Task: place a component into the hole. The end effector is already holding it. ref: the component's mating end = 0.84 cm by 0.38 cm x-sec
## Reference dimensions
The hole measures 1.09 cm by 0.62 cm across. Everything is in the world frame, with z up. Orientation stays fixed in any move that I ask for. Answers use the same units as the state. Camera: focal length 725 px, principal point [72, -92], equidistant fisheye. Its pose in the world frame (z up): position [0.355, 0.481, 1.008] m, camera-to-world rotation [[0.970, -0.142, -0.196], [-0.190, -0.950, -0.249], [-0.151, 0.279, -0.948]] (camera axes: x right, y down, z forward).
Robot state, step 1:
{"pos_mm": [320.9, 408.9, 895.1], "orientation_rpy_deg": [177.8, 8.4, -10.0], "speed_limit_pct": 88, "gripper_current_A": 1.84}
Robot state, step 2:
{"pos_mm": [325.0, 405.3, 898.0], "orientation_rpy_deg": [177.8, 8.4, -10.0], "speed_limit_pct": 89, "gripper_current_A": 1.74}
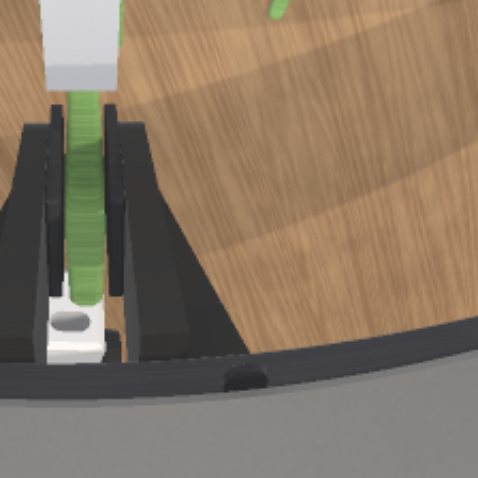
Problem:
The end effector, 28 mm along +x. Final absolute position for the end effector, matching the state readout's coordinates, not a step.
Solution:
[353.0, 405.3, 898.0]

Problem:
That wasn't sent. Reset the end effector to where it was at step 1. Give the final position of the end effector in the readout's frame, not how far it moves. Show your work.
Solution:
Now at [325.0, 405.3, 898.0]
Move by [-4.1, 3.6, -2.9]
x: 325.0 - 4.1 = 320.9
y: 405.3 + 3.6 = 408.9
z: 898.0 - 2.9 = 895.1
Answer: [320.9, 408.9, 895.1]
